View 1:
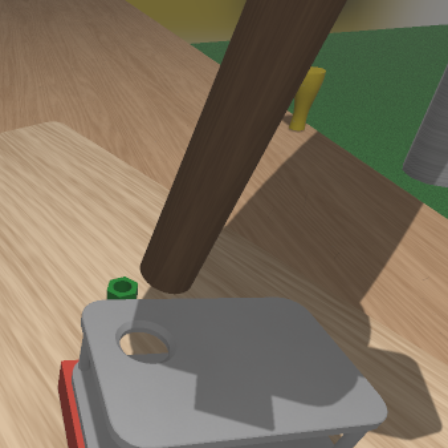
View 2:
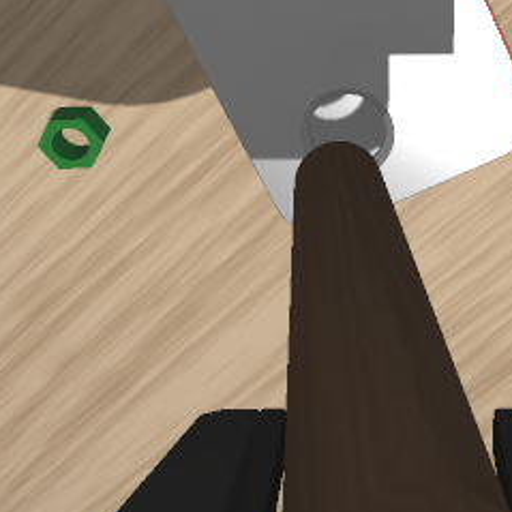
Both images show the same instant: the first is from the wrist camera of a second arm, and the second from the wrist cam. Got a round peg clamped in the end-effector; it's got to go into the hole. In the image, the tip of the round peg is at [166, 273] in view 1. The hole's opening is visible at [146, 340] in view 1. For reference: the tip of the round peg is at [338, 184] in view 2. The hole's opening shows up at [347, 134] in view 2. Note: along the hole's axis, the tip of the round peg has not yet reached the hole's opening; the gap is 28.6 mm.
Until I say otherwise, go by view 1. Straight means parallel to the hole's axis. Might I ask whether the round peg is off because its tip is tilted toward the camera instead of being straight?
No
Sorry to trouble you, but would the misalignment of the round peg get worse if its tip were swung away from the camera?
Yes
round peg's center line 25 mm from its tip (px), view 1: [198, 206]
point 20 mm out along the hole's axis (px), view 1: [159, 295]
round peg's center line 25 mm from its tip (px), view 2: [346, 230]
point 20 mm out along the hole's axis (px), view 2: [341, 167]
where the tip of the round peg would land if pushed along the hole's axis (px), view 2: [347, 134]
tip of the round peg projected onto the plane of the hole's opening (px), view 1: [146, 340]
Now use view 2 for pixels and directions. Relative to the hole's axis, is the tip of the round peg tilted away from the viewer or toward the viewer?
away
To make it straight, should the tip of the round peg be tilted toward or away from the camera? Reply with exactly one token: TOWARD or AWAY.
TOWARD
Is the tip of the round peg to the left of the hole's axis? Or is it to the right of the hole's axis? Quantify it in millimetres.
0.1 mm left
